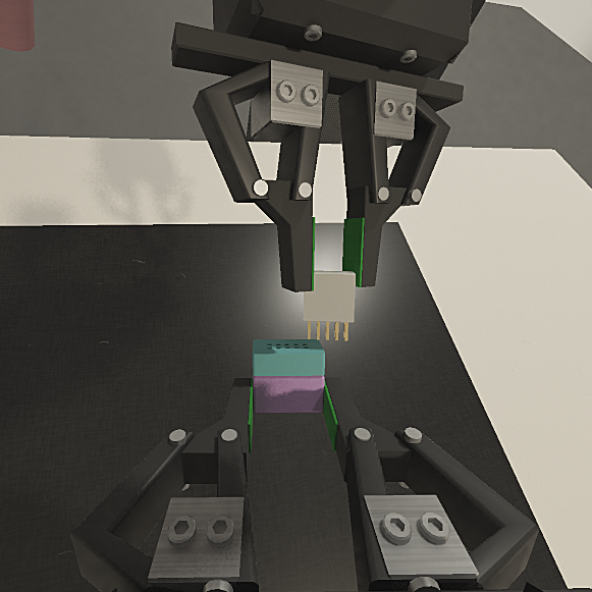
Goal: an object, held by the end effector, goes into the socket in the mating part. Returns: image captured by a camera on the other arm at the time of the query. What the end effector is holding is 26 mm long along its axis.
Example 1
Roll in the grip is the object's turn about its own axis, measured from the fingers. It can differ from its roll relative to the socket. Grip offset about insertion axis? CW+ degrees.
+29°

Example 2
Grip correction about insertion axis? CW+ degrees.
-29°

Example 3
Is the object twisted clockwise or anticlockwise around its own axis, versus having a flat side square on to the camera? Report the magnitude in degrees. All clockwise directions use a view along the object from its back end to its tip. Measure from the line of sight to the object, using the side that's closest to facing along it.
anticlockwise, 3 degrees

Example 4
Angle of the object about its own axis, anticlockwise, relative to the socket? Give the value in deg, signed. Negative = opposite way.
-8

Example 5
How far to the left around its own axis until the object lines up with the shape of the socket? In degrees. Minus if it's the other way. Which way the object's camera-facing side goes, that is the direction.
-8

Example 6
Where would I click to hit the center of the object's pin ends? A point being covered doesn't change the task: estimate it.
x=327, y=338

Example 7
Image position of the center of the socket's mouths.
x=287, y=346

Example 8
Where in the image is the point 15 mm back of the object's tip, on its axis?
x=328, y=300

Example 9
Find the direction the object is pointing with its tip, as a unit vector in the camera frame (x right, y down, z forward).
[0.00, 0.99, 0.16]

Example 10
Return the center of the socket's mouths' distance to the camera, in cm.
13.0 cm

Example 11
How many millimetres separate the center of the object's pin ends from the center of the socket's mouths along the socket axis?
3.6 mm

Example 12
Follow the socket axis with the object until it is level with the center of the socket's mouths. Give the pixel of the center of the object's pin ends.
x=326, y=346
